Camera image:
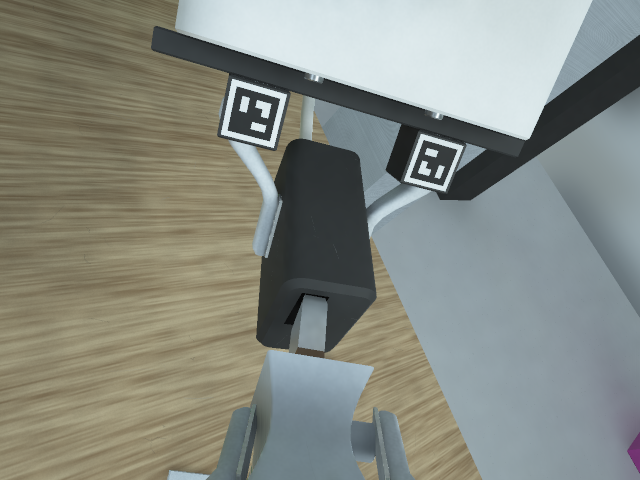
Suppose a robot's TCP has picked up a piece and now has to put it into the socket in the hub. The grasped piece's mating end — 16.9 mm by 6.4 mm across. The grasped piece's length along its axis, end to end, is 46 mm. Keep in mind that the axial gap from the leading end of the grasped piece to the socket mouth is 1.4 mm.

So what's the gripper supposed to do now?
Swing the piece's back end 5° right, pivoting on its tip. Twist it 6° clockwise, as seen from its back end. Move the piece 1 mm left and 3 mm away from the camera. Then guide it straight in.

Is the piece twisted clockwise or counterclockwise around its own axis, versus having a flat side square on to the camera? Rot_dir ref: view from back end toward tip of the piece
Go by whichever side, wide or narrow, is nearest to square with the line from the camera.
Clockwise

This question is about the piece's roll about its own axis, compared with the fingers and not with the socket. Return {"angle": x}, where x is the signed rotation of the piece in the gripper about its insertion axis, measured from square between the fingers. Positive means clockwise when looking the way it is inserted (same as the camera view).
{"angle": 12}

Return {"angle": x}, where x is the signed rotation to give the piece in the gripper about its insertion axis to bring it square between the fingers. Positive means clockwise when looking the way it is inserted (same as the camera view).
{"angle": -12}

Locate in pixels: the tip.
(309, 310)

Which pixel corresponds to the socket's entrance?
(305, 311)

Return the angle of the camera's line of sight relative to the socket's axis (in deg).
61

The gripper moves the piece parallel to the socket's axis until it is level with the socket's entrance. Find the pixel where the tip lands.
(309, 305)

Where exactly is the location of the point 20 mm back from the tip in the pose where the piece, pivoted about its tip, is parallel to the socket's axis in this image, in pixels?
(310, 383)
